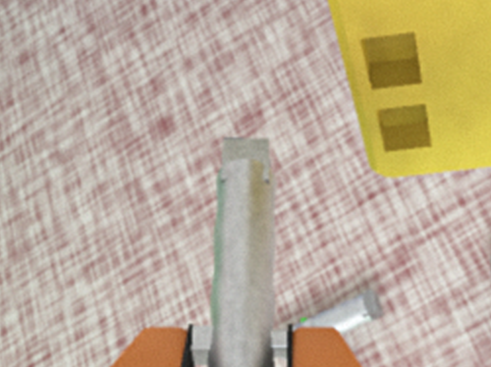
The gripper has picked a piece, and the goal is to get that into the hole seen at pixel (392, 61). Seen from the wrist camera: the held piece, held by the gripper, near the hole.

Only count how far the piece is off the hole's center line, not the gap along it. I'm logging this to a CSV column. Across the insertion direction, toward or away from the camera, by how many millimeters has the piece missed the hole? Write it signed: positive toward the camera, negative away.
-22
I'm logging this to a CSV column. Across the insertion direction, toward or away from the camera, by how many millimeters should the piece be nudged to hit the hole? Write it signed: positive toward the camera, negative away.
22
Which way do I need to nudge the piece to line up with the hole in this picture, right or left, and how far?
Right, 24 mm
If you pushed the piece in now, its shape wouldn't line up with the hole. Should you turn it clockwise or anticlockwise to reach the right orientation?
Turn it anticlockwise.
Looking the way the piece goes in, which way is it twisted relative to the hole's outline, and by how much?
Clockwise, 12°
